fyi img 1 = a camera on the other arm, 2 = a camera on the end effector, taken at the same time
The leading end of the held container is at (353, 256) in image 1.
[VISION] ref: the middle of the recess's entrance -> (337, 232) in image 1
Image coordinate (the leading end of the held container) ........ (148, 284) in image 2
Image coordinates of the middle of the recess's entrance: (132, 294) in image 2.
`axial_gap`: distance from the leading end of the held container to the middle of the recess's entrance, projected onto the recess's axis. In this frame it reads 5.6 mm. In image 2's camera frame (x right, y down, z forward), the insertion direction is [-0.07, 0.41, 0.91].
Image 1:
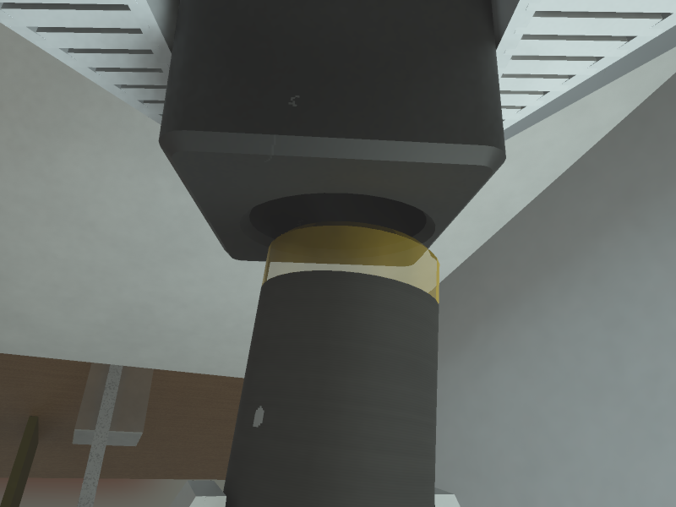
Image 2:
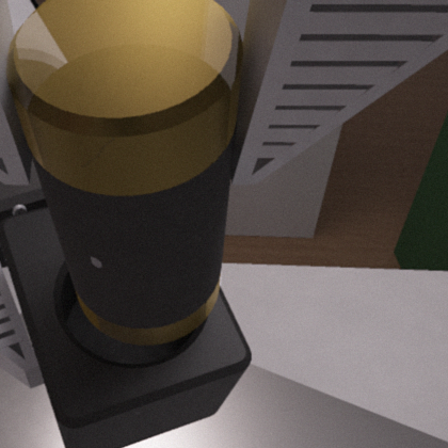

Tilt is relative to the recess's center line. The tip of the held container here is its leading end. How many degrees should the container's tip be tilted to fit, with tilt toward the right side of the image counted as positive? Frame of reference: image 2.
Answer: -8°
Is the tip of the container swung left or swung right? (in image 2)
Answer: It's swung right.
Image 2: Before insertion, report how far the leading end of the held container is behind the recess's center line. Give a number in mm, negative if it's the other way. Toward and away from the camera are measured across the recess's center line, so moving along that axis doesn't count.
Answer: 1
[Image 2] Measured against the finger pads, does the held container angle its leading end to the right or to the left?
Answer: Right
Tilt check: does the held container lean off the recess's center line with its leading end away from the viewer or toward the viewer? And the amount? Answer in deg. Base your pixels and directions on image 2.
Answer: 3 deg toward
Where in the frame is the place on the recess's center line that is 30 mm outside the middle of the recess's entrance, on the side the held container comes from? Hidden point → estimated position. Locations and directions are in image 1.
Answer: (334, 360)
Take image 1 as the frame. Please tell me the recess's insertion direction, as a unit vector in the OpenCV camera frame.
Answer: [0.02, -0.96, 0.28]
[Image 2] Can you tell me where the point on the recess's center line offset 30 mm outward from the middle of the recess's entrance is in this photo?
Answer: (138, 239)
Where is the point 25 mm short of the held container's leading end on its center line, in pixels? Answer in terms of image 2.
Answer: (142, 231)
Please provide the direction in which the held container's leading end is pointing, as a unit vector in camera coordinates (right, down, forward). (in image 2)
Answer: [0.06, 0.47, 0.88]
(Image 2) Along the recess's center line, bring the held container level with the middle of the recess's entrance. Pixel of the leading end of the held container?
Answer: (146, 293)
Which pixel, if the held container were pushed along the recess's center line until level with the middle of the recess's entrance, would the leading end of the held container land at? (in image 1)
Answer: (353, 234)
